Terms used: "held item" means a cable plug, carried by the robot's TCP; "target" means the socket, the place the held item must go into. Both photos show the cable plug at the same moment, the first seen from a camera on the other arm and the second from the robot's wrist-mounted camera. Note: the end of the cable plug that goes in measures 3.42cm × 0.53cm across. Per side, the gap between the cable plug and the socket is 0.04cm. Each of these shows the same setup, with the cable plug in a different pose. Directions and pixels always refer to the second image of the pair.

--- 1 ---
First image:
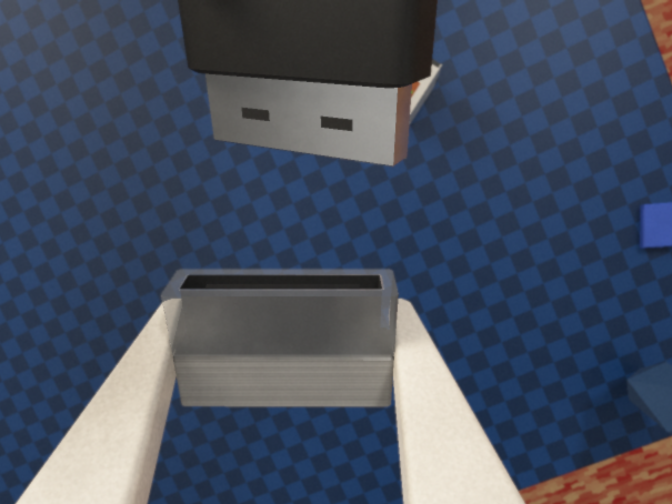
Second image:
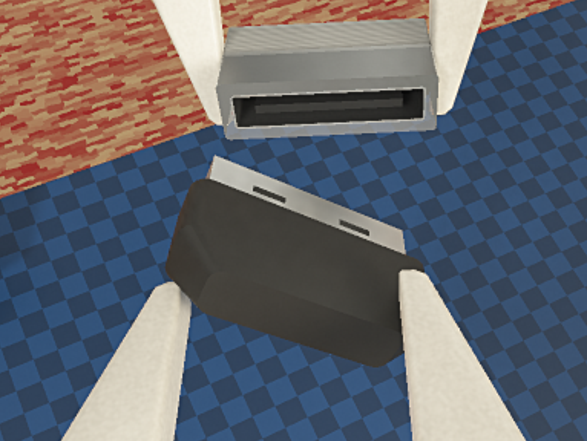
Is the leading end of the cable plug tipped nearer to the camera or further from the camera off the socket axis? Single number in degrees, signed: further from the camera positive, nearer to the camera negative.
4
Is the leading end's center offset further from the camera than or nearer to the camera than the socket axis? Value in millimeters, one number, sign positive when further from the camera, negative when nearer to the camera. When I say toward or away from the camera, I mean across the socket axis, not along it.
6.1
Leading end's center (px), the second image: (306, 206)
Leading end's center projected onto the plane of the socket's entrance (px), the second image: (308, 136)
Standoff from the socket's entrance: 21.6 mm

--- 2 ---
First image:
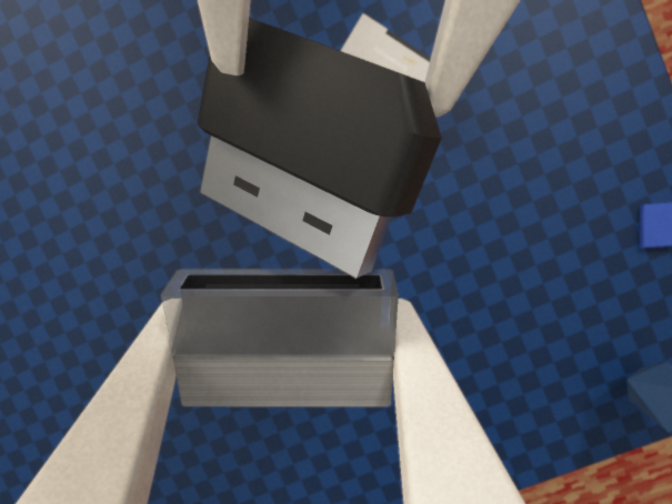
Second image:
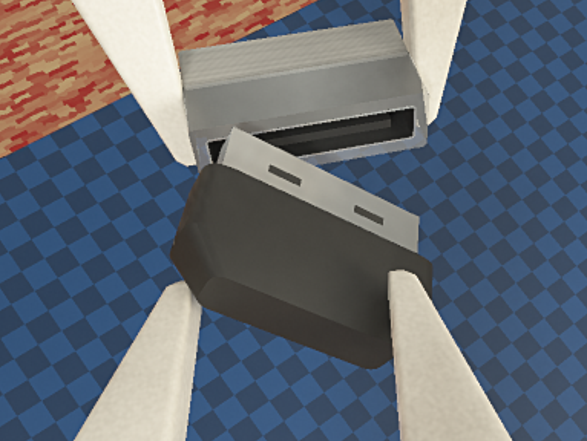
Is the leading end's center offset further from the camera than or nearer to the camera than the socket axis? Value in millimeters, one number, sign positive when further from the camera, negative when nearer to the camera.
2.5
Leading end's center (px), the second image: (324, 183)
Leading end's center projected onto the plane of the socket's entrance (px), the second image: (314, 151)
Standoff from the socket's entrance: 8.4 mm

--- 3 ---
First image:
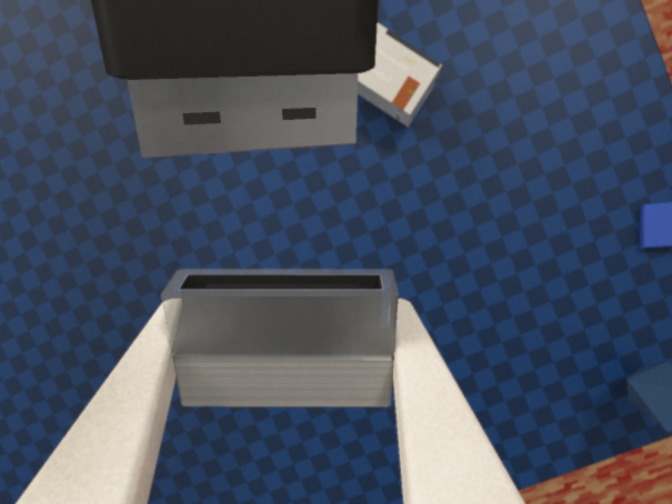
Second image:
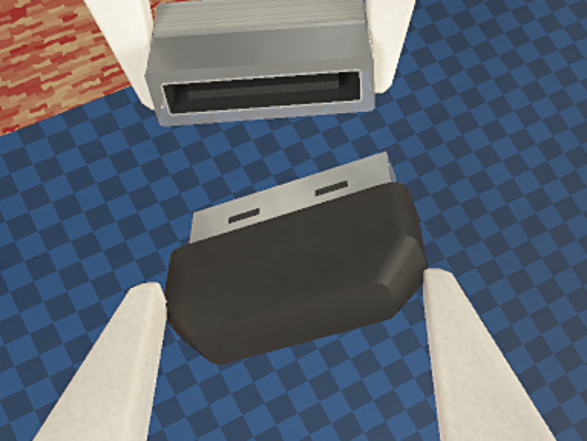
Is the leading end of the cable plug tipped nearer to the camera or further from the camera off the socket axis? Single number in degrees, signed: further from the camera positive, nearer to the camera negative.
4
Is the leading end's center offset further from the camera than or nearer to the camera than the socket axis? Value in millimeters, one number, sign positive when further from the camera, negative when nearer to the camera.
4.3
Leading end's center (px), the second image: (293, 193)
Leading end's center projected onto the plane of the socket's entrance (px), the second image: (290, 113)
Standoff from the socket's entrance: 22.2 mm

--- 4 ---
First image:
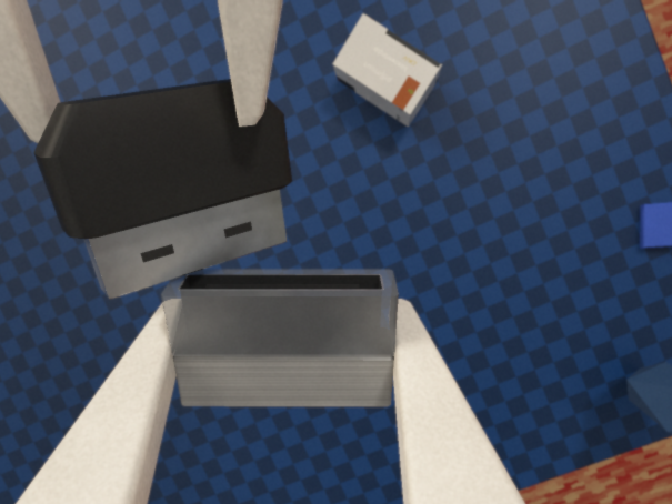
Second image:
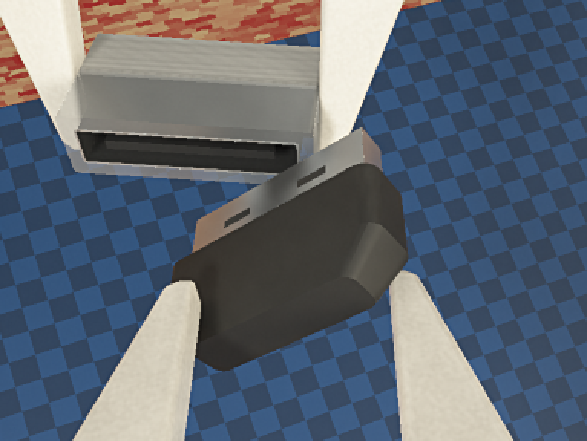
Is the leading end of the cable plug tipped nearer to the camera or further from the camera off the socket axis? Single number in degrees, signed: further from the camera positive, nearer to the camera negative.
2
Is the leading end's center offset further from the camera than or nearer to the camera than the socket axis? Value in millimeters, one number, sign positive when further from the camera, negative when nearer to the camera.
0.1
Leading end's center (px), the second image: (284, 185)
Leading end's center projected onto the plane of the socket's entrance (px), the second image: (285, 179)
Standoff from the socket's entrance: 1.5 mm

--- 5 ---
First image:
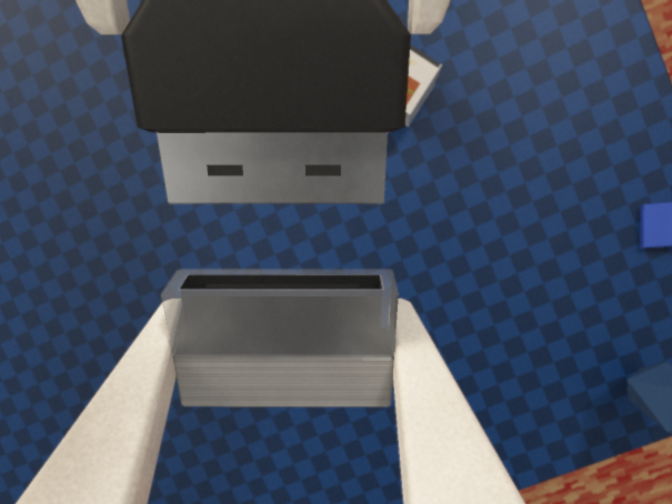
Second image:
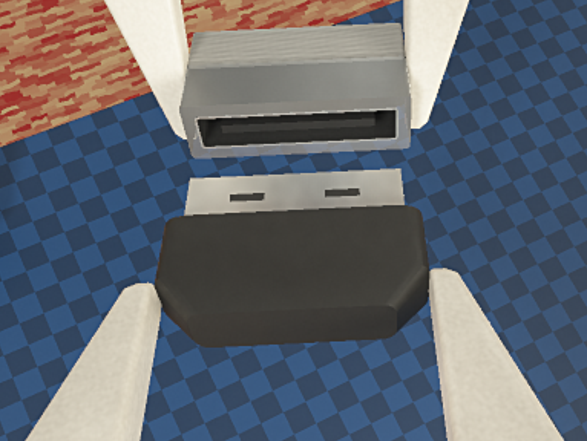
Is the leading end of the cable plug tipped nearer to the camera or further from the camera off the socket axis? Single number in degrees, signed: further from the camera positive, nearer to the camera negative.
0
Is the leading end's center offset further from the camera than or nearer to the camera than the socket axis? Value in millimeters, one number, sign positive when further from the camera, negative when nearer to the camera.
0.0
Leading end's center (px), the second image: (297, 184)
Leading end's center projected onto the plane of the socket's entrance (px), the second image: (298, 128)
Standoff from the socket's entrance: 14.8 mm

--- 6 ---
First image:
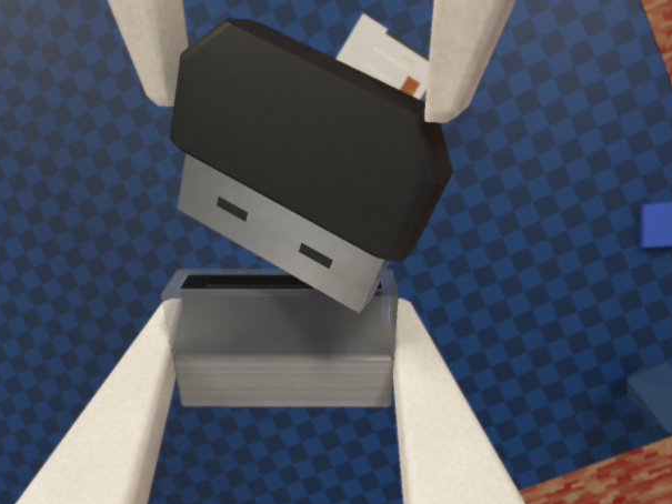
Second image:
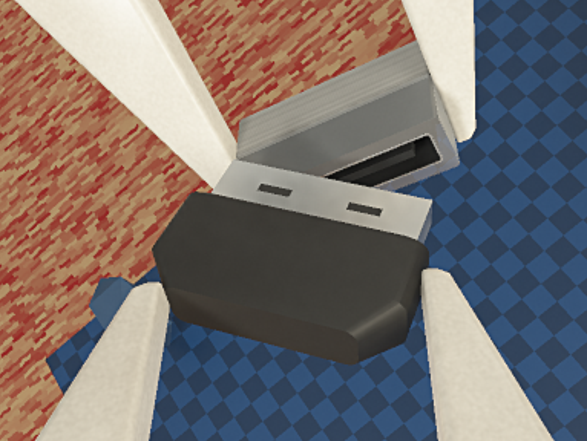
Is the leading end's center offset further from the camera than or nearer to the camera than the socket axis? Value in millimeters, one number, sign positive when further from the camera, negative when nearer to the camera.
-5.3
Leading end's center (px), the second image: (331, 190)
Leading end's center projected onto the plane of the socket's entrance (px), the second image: (330, 160)
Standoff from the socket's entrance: 7.4 mm
